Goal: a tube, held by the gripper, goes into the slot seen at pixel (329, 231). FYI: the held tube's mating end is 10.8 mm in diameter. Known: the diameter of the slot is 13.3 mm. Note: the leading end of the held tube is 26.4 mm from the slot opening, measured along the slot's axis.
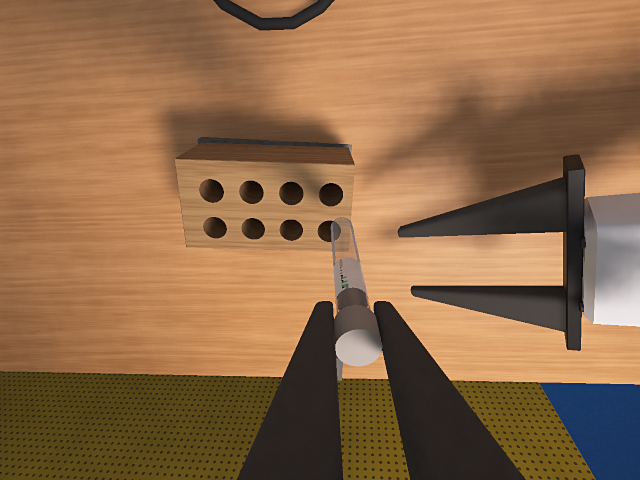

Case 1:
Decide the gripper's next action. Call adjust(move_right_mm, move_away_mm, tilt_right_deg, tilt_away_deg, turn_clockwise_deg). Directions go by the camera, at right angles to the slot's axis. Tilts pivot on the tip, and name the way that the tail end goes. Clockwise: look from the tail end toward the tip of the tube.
adjust(-6.7, 13.0, 0, 0, 0)
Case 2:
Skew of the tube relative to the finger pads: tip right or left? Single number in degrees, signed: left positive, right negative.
0
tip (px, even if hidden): (341, 227)
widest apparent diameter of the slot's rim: 23 px
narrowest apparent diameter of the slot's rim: 21 px
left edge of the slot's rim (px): (317, 232)
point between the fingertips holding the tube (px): (353, 306)
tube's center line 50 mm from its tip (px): (349, 280)
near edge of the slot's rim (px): (328, 220)
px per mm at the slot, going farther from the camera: 1.6
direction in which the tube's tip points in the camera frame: [0.00, -0.42, 0.91]
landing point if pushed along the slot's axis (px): (339, 208)
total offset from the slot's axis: 15 mm
